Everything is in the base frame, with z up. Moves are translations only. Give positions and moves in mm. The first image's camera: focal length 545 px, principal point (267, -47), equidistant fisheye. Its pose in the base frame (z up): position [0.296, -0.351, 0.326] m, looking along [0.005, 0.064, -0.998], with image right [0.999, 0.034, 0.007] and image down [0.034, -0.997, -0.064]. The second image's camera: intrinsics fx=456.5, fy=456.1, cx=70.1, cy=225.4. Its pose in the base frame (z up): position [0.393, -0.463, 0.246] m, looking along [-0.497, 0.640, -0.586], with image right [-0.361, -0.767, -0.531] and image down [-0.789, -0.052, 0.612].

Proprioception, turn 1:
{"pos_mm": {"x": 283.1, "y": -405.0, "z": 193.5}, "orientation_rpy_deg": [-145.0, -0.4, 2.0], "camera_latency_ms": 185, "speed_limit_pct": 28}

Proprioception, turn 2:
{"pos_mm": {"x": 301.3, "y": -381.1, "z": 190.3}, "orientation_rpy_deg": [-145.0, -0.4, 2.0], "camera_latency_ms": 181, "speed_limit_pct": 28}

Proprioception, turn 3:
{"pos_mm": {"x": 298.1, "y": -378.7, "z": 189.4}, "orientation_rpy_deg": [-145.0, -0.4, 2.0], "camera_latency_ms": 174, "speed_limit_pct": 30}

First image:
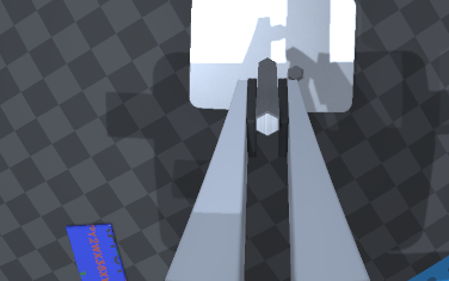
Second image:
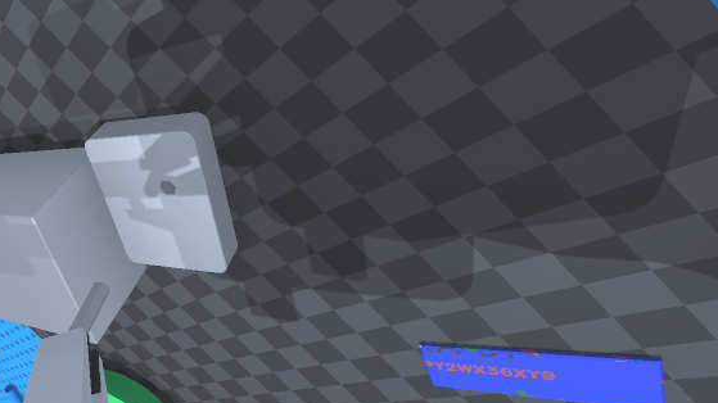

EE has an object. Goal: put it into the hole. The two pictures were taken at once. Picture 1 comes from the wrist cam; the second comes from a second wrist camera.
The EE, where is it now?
{"x": 298.1, "y": -378.7, "z": 189.4}
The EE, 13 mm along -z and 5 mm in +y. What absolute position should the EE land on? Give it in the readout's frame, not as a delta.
{"x": 298.1, "y": -373.7, "z": 176.4}
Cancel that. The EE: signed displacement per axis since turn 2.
{"x": -3.2, "y": 2.4, "z": -0.9}
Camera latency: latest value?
174 ms
